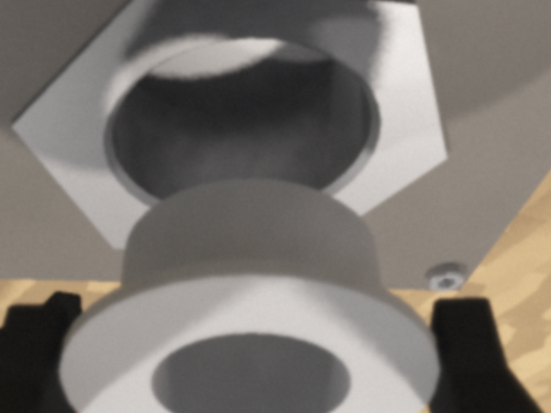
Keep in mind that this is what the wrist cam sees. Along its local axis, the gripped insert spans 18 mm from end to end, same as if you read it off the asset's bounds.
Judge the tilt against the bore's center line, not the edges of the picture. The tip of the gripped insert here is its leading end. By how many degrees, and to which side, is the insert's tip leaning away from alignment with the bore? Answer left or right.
5.9 degrees, right
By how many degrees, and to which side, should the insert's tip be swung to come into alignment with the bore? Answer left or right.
5.9 degrees, left
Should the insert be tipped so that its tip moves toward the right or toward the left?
Its tip should move toward the left.
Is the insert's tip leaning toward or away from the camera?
It's leaning away from the camera.
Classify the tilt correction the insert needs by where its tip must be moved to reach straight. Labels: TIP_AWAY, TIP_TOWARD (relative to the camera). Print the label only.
TIP_TOWARD
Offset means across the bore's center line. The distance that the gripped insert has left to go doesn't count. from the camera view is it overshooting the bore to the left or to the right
to the left
